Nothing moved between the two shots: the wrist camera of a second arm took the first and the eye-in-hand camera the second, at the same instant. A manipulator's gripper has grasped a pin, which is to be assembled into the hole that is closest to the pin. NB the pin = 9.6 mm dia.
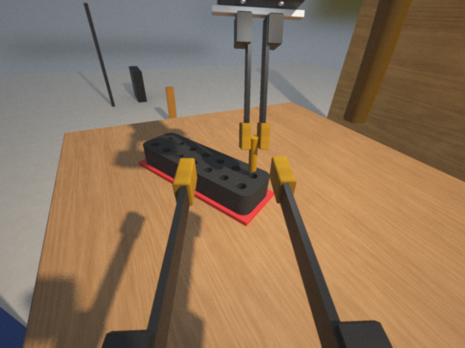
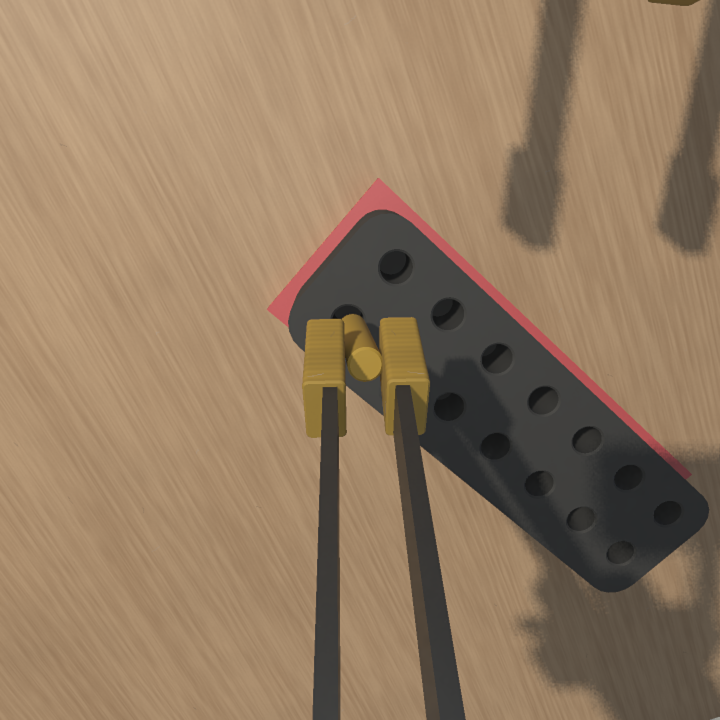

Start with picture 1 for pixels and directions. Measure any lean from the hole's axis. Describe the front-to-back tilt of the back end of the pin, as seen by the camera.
Leaning toward the camera
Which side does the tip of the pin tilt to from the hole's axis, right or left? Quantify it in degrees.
3 degrees right
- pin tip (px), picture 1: [252, 169]
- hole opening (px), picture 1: [252, 175]
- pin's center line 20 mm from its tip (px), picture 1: [253, 155]
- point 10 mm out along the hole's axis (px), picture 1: [253, 168]
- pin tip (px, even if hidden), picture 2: [352, 327]
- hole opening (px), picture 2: [348, 321]
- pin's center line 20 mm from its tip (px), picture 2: [357, 342]
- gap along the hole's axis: 8 mm
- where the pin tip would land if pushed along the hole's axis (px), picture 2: [351, 321]
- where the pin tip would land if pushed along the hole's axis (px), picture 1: [251, 175]
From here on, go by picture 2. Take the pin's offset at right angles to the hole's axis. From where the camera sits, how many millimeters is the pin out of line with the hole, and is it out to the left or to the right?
1 mm, to the right
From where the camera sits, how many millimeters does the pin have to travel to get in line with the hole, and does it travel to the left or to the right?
1 mm, to the left
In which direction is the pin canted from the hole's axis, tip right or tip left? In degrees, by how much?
3 degrees left
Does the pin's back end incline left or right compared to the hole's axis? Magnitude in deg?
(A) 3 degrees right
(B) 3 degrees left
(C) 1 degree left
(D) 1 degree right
A
